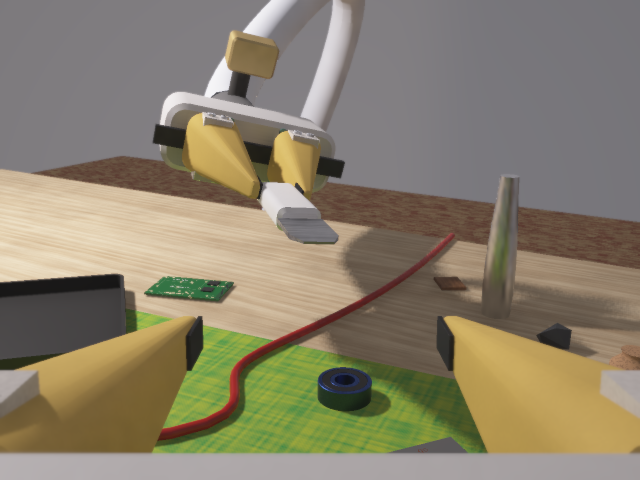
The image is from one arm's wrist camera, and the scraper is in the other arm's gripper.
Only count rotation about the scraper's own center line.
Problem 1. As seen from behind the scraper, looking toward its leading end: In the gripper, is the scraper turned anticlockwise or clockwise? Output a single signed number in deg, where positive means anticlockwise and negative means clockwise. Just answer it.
-8
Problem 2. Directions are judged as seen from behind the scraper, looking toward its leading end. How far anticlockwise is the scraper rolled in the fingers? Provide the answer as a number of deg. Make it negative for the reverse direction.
-8
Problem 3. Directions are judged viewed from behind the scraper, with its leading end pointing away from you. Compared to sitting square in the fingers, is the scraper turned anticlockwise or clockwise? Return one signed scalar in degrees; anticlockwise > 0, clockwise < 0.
-8
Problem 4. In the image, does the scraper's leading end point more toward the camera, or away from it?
Toward
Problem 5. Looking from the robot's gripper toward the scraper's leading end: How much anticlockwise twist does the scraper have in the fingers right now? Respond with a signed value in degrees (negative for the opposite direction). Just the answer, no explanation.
-8
